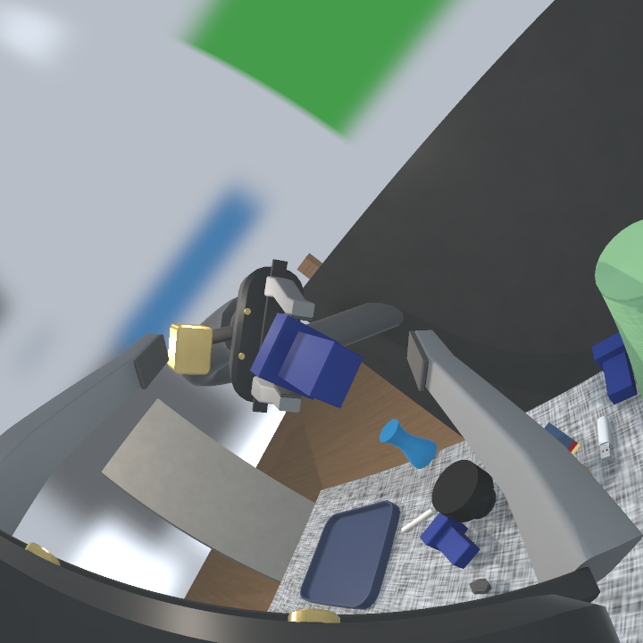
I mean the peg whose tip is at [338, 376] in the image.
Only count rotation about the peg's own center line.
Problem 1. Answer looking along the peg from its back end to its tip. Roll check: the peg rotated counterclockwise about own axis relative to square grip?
yes

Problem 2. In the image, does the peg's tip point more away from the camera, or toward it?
toward

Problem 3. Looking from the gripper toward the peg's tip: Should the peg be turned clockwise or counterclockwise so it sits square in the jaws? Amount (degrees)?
clockwise, 19 degrees

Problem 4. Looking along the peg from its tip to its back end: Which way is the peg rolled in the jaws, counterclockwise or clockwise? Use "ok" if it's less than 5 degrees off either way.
clockwise

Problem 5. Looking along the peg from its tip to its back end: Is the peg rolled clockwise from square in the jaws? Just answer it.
yes
